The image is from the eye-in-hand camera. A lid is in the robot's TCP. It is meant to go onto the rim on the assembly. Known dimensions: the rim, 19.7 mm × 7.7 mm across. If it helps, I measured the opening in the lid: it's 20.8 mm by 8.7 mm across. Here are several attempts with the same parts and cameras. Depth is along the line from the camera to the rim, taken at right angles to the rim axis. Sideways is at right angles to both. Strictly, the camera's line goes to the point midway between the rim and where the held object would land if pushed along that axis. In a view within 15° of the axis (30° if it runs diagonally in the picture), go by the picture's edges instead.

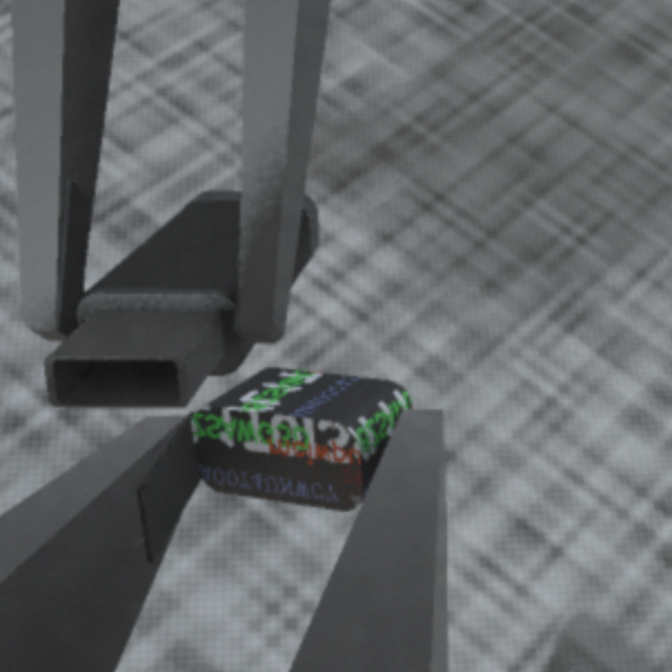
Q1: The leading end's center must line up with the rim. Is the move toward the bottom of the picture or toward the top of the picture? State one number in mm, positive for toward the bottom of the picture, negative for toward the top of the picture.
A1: -2.7
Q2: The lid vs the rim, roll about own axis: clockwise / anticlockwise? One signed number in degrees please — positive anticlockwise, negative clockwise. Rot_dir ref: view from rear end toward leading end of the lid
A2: 1.9
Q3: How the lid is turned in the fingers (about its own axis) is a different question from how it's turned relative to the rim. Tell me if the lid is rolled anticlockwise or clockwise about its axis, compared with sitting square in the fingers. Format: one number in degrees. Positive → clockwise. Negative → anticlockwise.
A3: -0.2

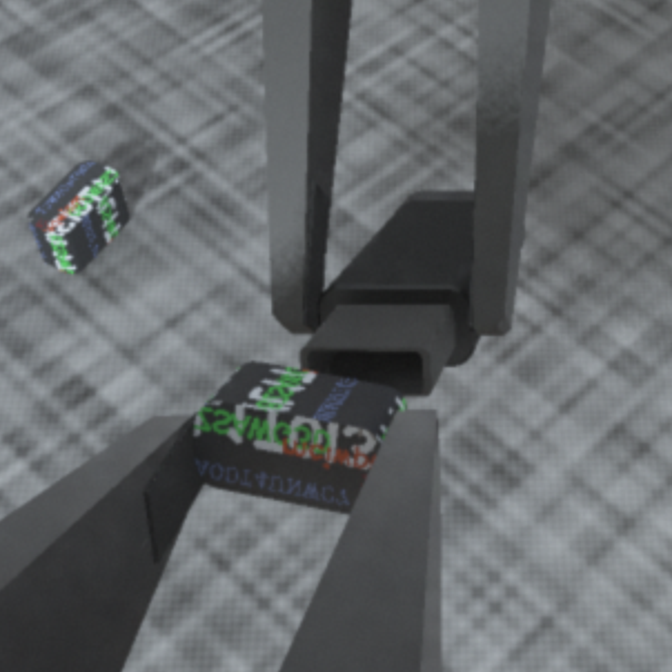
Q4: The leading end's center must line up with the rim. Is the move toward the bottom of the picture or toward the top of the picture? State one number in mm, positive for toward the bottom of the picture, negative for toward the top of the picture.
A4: -0.2
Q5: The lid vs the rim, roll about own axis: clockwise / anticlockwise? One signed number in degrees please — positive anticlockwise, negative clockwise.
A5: -11.0
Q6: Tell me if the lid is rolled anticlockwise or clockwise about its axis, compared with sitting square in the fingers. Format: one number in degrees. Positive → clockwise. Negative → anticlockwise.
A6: 10.9

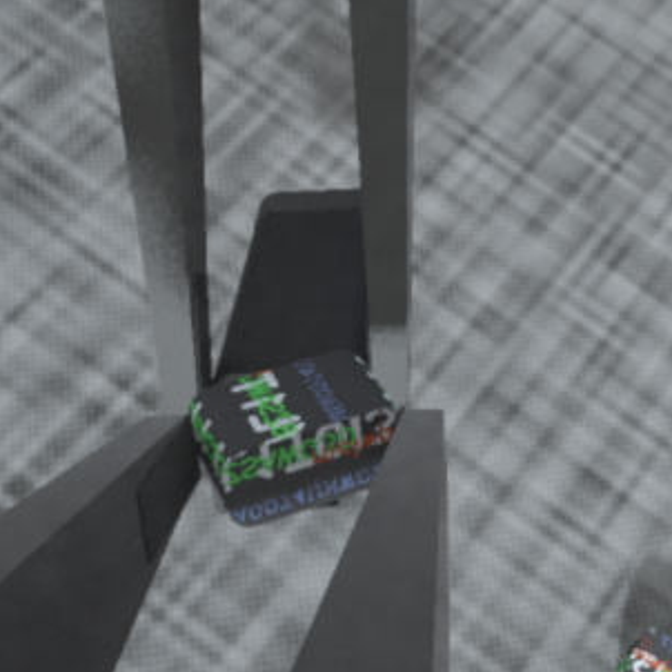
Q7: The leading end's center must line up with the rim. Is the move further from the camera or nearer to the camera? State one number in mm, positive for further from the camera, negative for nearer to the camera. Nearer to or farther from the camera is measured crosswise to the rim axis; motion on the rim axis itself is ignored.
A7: 20.2
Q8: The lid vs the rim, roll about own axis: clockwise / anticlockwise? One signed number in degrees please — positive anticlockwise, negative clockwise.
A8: 0.0
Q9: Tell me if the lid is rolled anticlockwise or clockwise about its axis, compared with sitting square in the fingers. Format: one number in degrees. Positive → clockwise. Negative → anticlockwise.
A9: 1.6

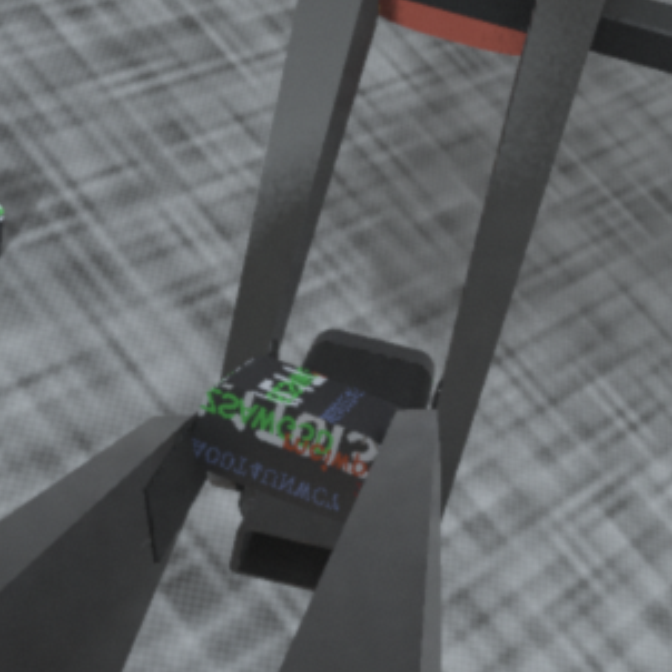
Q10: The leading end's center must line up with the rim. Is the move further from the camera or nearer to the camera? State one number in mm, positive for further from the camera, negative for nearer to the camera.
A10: 22.4
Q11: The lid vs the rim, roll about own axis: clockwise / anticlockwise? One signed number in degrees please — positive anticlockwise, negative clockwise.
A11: -4.5
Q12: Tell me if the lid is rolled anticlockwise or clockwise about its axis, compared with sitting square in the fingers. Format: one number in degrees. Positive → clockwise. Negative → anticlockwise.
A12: 21.2

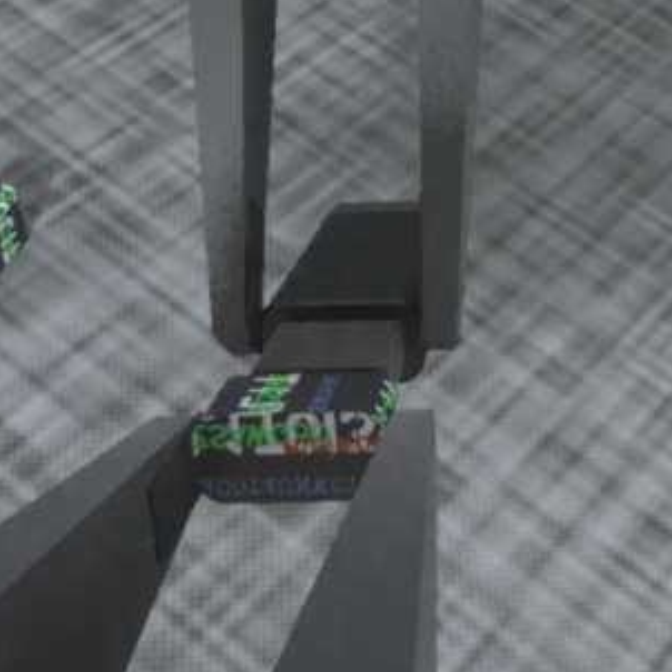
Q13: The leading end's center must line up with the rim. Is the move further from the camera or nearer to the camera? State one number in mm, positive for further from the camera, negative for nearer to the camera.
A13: 0.0
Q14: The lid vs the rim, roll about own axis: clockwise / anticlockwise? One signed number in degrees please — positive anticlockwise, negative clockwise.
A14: 0.0
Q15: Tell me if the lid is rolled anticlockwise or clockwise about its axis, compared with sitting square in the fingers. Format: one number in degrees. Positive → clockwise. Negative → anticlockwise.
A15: 0.0

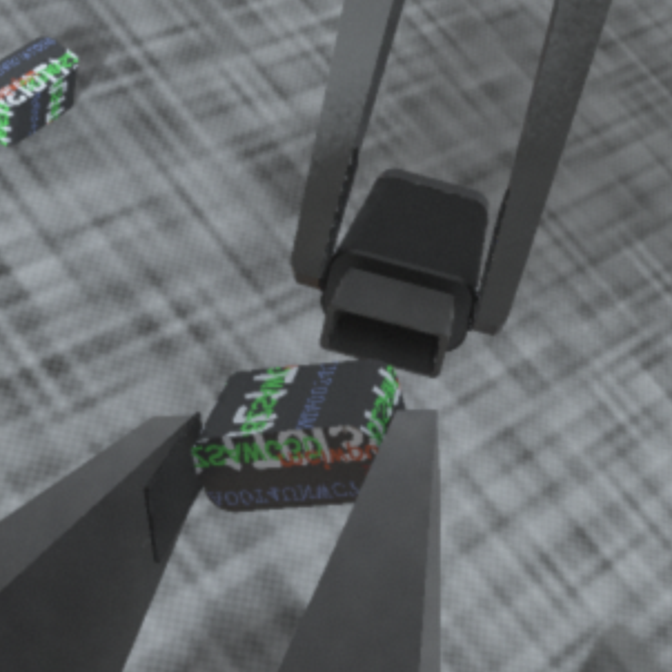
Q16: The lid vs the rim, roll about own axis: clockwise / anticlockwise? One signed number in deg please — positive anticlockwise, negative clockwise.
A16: 24.8
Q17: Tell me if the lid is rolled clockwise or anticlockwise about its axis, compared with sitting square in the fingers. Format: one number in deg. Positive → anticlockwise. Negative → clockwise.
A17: 8.3

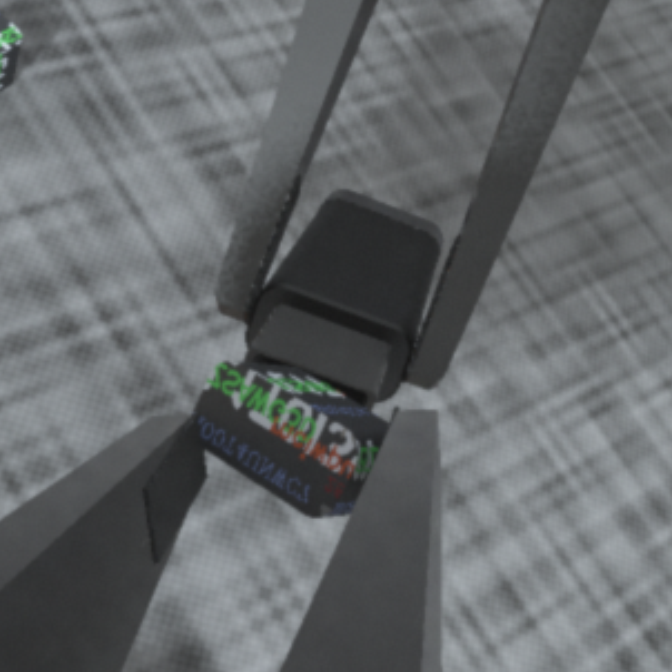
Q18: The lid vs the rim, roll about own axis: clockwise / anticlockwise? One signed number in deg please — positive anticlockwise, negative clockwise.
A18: -2.4
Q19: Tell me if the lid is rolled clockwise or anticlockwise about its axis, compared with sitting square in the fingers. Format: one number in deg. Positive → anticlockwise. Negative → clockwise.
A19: -29.9
